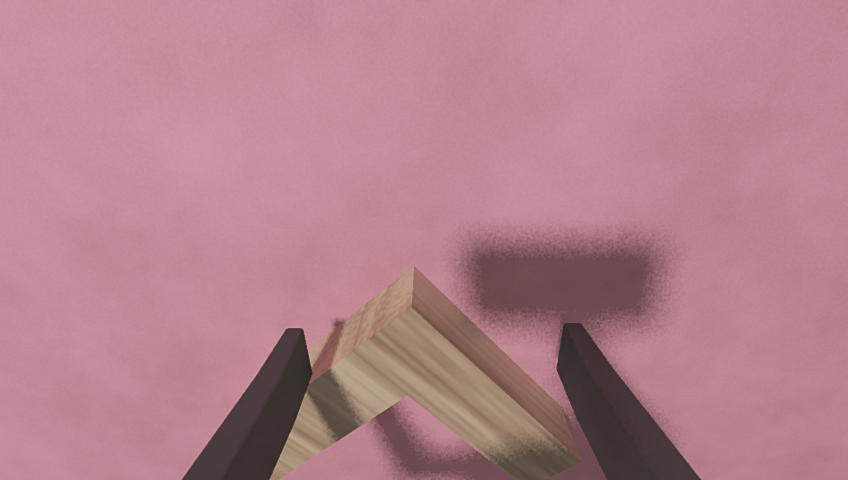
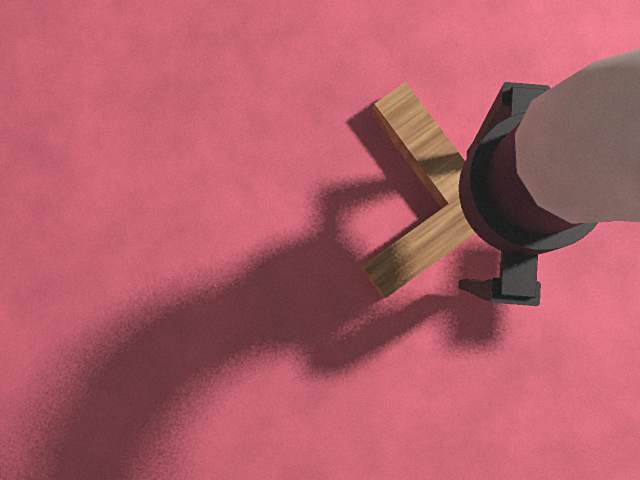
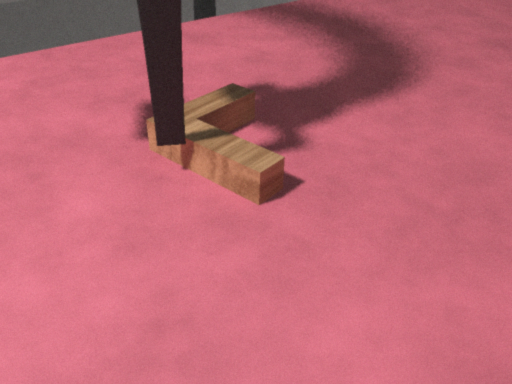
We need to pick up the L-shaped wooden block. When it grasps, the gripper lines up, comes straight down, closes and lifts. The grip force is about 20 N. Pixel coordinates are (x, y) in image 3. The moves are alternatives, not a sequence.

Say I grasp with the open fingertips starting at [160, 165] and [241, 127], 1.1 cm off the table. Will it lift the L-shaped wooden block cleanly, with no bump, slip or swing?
Yes

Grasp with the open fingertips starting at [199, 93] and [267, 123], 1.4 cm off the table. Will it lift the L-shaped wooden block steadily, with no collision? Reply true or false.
true

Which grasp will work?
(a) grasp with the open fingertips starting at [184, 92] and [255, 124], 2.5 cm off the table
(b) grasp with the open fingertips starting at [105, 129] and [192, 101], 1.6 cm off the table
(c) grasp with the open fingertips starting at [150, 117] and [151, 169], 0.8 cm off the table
(a)

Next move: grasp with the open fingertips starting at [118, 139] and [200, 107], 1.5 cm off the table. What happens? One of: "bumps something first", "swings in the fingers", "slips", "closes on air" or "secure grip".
bumps something first

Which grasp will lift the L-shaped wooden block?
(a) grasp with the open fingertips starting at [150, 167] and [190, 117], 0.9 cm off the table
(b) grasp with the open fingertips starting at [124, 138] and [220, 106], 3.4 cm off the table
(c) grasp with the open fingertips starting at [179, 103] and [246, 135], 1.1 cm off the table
(c)

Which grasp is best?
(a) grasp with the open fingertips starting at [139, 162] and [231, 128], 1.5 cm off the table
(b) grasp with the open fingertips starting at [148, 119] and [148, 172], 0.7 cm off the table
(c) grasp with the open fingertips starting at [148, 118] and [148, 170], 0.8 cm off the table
(a)
